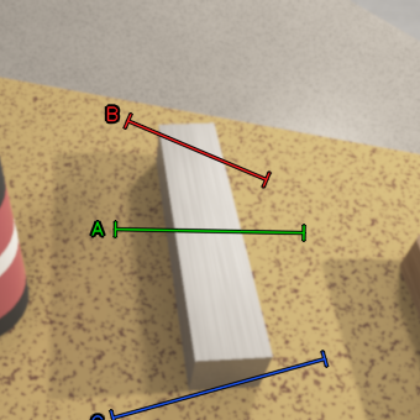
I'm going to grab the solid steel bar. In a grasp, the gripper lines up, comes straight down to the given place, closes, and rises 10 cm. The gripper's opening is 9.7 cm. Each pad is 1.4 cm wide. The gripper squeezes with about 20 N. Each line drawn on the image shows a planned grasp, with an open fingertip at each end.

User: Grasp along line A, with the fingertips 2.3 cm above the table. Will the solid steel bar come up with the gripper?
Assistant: Yes.
